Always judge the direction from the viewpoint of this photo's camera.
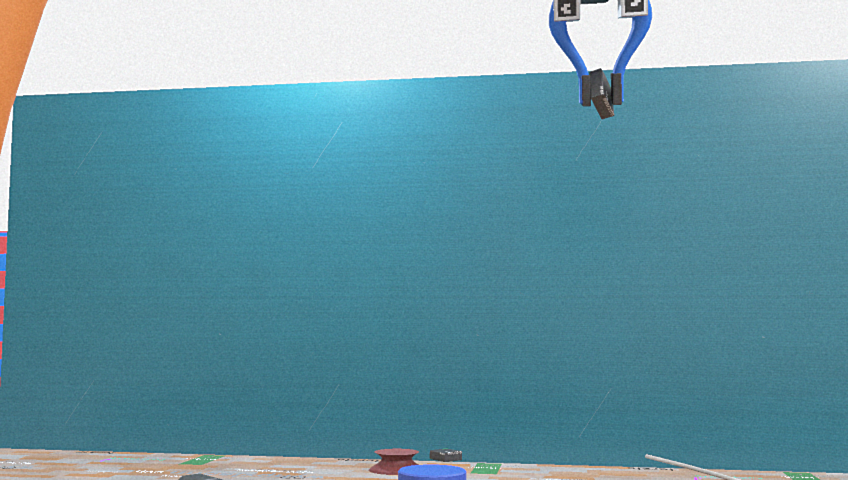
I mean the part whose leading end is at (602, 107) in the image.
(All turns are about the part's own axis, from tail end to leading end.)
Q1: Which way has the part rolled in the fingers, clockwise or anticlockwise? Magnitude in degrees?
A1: Anticlockwise, 20°
